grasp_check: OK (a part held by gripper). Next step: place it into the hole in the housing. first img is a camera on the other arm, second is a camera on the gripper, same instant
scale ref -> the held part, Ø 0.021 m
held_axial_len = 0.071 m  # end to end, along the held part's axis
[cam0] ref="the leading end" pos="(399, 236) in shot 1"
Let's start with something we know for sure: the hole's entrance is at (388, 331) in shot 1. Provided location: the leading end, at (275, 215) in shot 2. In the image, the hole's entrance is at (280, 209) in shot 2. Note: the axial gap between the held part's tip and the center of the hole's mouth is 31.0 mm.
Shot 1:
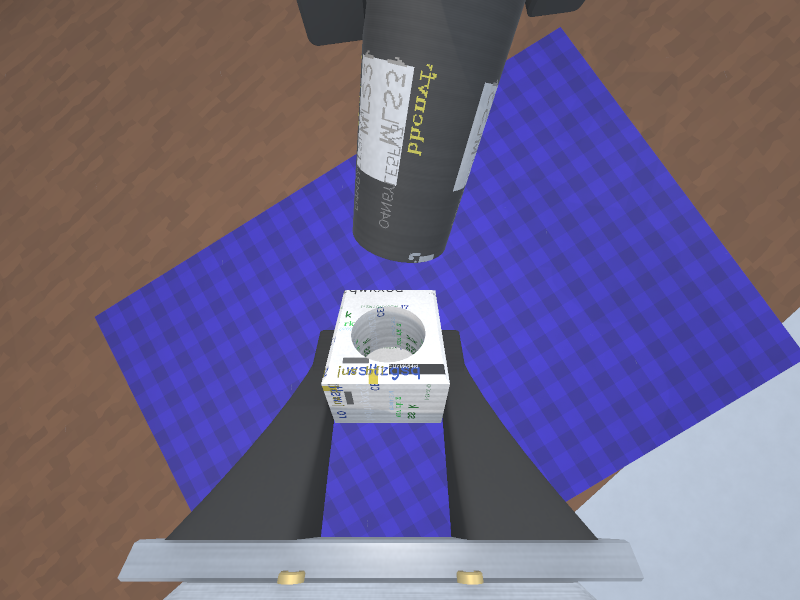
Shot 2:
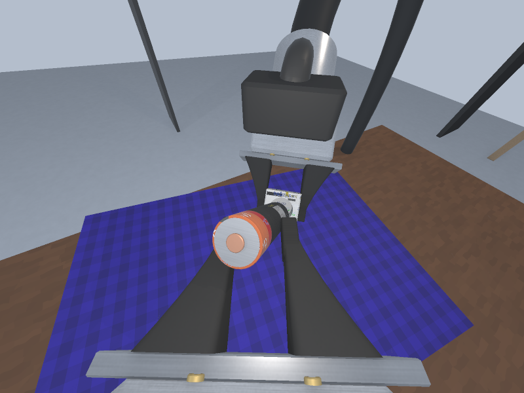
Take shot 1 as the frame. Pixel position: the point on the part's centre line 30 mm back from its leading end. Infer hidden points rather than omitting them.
(432, 59)
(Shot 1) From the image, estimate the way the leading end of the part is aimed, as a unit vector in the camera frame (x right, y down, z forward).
[-0.17, 0.73, 0.67]
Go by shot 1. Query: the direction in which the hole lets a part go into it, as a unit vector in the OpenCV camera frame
[0.00, 0.75, 0.66]
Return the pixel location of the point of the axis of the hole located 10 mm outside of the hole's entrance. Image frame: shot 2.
(280, 211)
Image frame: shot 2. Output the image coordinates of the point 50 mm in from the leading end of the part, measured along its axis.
(253, 230)
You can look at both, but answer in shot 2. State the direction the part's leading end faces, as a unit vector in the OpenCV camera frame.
[0.29, -0.04, 0.96]
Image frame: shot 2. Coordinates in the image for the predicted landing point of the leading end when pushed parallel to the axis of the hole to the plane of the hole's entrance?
(277, 209)
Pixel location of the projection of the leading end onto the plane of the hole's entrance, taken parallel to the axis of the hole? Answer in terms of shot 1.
(399, 330)
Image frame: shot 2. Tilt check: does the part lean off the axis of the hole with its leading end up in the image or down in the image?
down
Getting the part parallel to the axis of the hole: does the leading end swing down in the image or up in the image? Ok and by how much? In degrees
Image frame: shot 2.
up, 3 degrees
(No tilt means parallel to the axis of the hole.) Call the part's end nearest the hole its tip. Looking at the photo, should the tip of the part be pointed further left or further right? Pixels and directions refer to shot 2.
It should be pointed further left.
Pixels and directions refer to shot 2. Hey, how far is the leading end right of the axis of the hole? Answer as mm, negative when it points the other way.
-3.5
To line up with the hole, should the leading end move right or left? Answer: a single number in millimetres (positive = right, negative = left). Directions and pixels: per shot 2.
+3.5
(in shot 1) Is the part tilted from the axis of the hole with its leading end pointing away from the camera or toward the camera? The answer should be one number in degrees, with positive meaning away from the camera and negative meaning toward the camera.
+1
